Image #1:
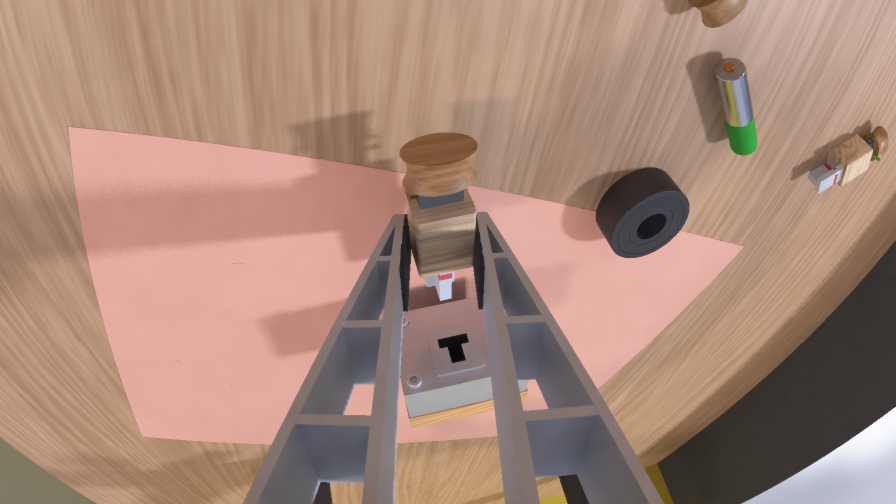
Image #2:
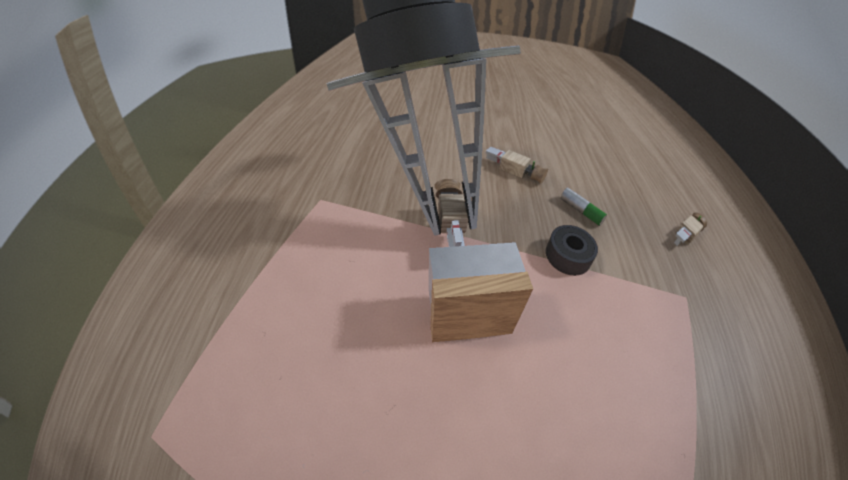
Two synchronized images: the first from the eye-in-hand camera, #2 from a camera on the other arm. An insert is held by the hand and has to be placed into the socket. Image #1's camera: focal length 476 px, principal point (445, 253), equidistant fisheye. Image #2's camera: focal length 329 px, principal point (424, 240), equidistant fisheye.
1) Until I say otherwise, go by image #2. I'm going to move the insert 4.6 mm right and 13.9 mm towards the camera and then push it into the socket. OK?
Not yet. Tilt the insert's tail end 2.1° left, pivoting on its tip. Turn it 2.3° clockwise, as seen from its tail end. Then make that move, and slide it straight in.
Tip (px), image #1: (442, 288)
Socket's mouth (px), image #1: (455, 348)
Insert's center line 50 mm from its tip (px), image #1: (440, 198)
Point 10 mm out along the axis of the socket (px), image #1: (454, 336)
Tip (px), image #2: (457, 247)
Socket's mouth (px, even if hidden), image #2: (467, 260)
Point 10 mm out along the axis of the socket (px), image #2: (464, 248)
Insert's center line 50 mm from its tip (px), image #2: (450, 201)
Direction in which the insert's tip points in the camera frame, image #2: [0.06, 0.75, -0.65]
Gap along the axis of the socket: 24.6 mm
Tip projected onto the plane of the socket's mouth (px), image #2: (463, 273)
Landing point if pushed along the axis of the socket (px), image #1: (444, 322)
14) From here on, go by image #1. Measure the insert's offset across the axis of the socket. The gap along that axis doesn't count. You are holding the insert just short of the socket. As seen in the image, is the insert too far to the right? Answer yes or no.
No
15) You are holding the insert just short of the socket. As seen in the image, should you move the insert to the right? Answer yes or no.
Yes
